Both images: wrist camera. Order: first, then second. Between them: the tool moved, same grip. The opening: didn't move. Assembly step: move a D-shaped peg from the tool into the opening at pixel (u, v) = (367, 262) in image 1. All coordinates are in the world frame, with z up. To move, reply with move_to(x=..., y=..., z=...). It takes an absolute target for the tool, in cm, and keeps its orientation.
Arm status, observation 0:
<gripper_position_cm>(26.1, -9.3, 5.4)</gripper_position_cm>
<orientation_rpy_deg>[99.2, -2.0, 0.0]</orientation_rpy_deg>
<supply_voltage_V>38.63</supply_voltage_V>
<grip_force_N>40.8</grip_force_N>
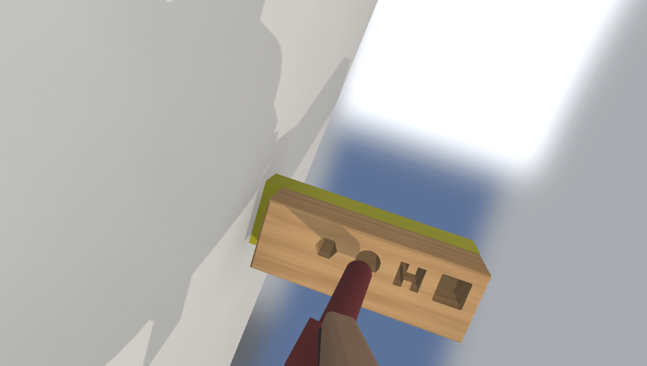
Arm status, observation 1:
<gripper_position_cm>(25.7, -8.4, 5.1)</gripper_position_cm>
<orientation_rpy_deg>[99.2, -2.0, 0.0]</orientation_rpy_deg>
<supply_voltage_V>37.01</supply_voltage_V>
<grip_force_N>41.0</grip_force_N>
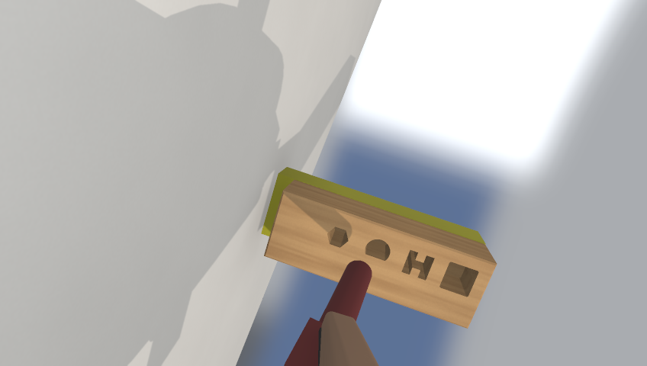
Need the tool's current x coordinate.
25.7

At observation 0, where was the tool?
(26.1, -9.3, 5.4)

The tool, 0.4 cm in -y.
move_to(x=25.7, y=-8.8, z=5.1)
